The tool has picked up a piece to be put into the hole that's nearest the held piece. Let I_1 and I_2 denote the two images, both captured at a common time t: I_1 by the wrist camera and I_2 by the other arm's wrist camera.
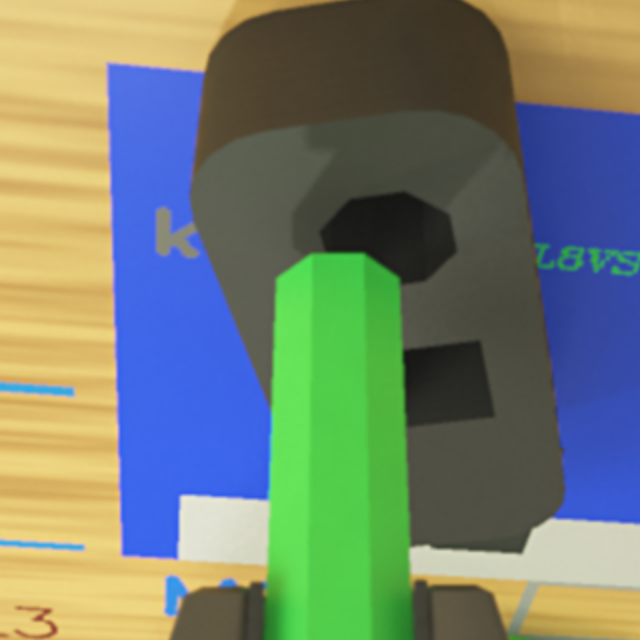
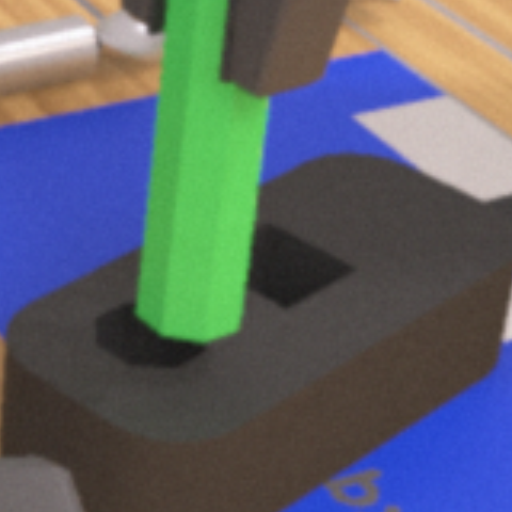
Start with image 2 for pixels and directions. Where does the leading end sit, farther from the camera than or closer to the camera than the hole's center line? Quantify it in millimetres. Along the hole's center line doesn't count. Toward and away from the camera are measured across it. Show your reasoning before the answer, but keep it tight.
Image 2: leading end at (189, 310), hole at (150, 334)
Image 1: leading end at (338, 295), hole at (388, 241)
Let g be the gap along the axis, d the offset away from image 2's camera, and s the offset to the right in image 2
s ≈ 4.6 mm
In image 2 it looks 3.6 mm out along the axis: 0.82 g + 0.57 d - 0.01 s = 3.6
In image 1 it looks -5.5 mm across the axis (right is positive): 0.73 d - 0.68 s = -5.5
Solving: g = 6.7 mm, d = -3.2 mm
So: Closer, 3.2 mm
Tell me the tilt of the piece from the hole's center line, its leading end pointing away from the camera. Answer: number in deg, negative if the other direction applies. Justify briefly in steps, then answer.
If it were straight, the piece would be seen about 56° from end-on
It's seen about 57° from end-on
Its back end leans 57 - 56 = 1° farther from the camera, so its leading end points closer to the camera
So: -1
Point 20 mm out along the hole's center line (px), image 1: (391, 385)
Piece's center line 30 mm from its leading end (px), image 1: (338, 537)
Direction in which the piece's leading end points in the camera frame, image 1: [-0.02, -0.77, 0.63]
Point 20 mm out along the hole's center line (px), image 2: (164, 205)
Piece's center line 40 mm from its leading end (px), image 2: (221, 30)
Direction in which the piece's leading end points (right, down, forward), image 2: [-0.02, 0.88, 0.47]
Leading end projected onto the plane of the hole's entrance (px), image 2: (184, 353)
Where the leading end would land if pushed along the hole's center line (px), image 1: (338, 250)
